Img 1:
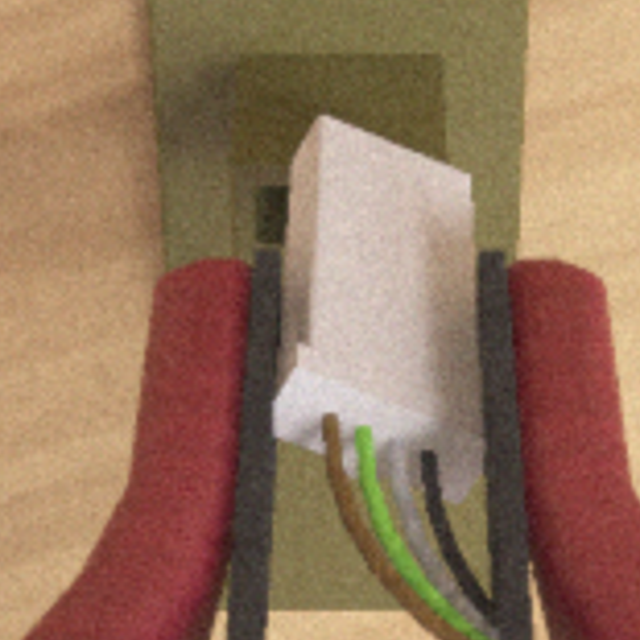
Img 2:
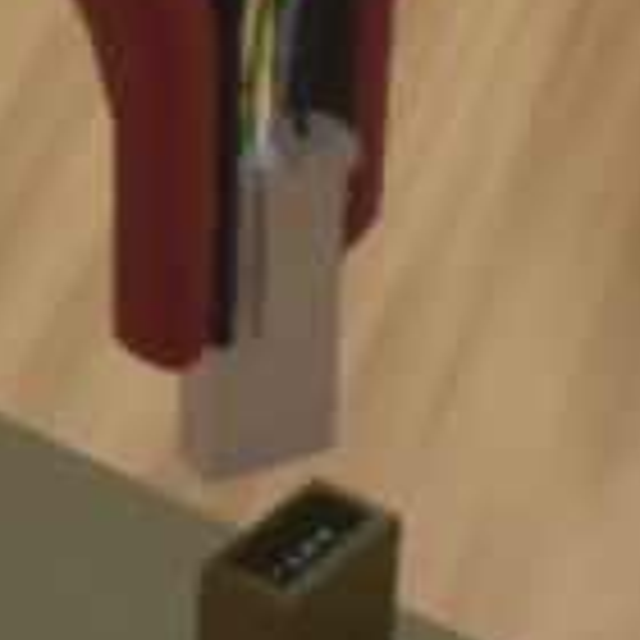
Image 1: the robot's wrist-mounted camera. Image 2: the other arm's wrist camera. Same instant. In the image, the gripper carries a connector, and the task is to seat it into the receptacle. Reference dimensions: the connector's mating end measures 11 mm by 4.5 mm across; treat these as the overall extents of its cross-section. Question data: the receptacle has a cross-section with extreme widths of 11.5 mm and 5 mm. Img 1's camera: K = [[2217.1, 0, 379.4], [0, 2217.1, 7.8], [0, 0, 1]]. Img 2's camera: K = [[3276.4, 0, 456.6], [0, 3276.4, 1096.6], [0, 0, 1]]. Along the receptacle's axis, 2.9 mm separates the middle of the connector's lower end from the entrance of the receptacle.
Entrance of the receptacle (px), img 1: (338, 215)
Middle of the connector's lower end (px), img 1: (381, 167)
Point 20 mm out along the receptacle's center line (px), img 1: (333, 422)
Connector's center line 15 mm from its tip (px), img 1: (380, 316)
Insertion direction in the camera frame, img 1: [0.00, -0.54, 0.84]
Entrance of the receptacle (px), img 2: (302, 538)
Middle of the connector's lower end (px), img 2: (257, 454)
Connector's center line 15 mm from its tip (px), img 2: (260, 276)
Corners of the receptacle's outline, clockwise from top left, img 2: (227, 562), (319, 488), (374, 514), (284, 589)
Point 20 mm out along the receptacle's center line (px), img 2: (314, 302)
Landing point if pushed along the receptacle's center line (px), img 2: (256, 487)
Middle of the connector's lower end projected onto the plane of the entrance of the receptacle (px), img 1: (381, 141)

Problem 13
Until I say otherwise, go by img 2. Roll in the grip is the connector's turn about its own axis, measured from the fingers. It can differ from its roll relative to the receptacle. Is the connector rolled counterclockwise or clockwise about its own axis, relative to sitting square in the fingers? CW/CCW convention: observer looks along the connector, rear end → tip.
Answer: Clockwise

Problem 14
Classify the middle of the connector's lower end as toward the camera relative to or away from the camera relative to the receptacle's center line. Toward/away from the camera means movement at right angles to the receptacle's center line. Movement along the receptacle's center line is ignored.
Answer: Away

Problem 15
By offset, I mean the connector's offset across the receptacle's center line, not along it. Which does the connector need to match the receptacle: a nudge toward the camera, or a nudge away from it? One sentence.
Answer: It needs a nudge toward the camera.

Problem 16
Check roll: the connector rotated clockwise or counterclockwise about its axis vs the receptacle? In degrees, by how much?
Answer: Clockwise, 26 degrees

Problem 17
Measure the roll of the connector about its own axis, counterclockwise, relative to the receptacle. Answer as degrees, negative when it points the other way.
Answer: -26

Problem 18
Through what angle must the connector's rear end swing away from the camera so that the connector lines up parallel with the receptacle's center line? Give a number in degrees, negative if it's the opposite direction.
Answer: 0

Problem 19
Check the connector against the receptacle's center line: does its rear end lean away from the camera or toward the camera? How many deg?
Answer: 0 degrees

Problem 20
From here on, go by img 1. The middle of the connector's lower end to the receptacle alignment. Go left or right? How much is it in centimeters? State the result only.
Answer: Left, 0.28 cm

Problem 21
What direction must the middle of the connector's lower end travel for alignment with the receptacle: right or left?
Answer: Left
